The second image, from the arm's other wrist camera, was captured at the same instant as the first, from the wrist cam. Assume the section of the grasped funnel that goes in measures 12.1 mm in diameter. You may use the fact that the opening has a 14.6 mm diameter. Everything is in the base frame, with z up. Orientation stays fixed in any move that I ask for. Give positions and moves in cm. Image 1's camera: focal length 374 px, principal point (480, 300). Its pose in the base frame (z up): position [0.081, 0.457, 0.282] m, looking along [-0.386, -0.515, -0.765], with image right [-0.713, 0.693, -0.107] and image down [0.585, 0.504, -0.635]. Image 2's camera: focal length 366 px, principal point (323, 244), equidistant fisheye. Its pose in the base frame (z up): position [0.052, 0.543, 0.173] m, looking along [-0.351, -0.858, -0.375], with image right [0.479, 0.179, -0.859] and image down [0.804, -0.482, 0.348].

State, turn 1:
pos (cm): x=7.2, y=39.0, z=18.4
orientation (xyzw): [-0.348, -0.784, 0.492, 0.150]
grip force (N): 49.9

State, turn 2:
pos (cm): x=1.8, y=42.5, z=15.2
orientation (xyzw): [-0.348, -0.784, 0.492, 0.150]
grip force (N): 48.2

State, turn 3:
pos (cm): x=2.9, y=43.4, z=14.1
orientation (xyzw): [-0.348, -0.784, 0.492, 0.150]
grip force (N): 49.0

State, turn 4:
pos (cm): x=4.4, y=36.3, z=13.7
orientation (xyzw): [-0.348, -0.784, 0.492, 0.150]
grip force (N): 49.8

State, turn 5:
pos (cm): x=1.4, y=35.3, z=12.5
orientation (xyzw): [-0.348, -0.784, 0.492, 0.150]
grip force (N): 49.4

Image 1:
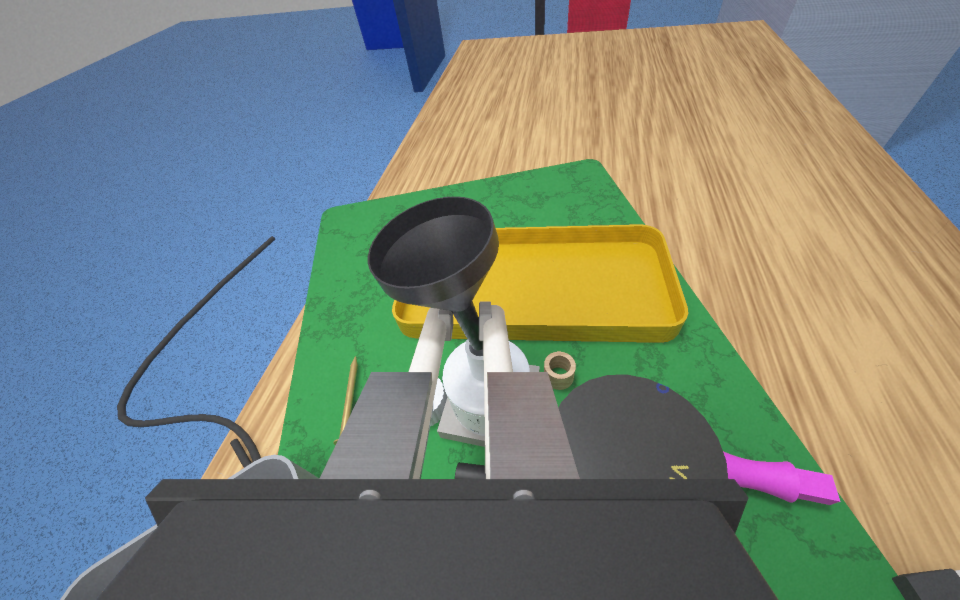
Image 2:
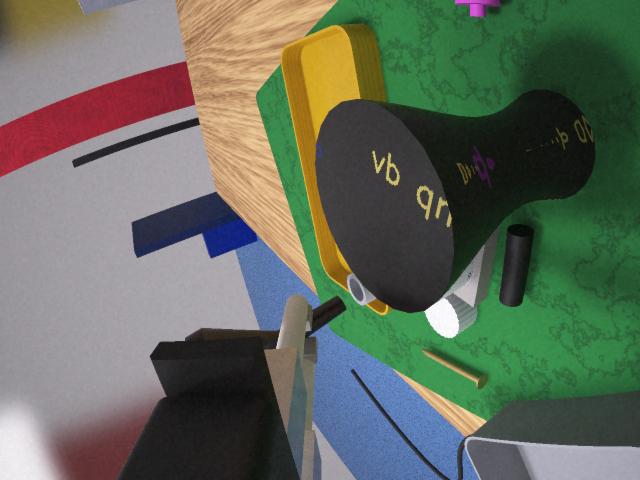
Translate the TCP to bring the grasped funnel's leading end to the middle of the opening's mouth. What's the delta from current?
x=-0.4, y=-0.6, z=-1.5
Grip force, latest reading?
49.4 N
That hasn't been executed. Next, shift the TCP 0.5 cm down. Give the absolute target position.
x=1.4, y=35.3, z=12.0
